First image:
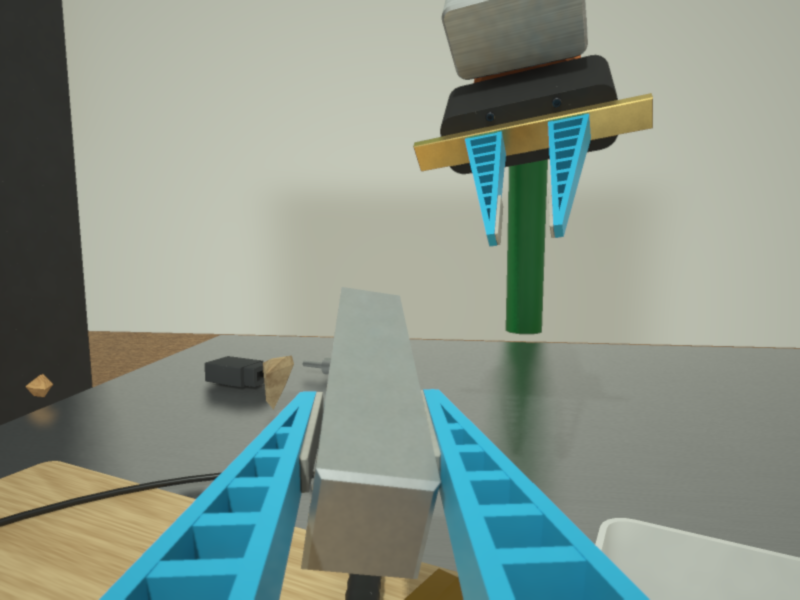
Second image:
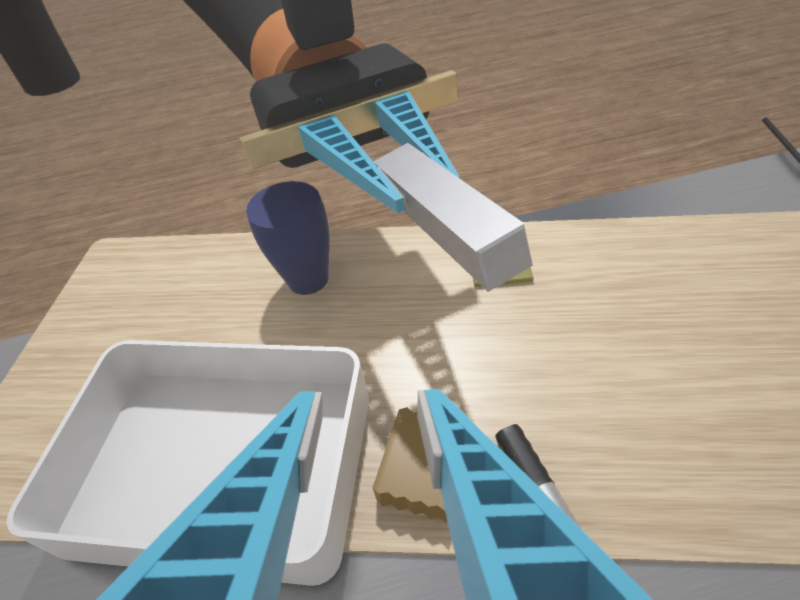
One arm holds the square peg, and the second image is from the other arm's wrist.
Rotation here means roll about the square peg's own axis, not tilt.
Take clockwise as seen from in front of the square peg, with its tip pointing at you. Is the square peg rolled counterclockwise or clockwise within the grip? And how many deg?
10° counterclockwise
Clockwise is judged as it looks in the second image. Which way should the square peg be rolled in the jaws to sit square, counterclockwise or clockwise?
clockwise
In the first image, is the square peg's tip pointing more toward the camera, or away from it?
away
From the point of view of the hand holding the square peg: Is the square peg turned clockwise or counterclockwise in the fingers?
clockwise
